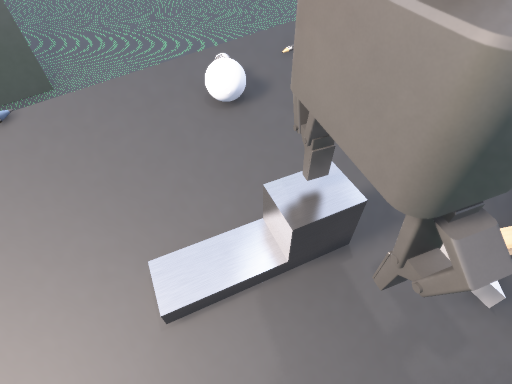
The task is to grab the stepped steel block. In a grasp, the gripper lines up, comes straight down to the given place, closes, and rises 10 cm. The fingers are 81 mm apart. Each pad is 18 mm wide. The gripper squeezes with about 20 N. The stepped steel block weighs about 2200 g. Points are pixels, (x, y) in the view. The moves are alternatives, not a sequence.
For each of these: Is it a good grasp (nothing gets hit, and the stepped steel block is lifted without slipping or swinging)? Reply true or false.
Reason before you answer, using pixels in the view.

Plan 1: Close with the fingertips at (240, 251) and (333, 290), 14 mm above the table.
Way in: a finger hits the stepped steel block at (235, 257).
Answer: false

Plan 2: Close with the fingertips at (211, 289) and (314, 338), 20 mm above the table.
Way in: clear.
Between the pads: nothing. They close 3 mm short of it.
Answer: false
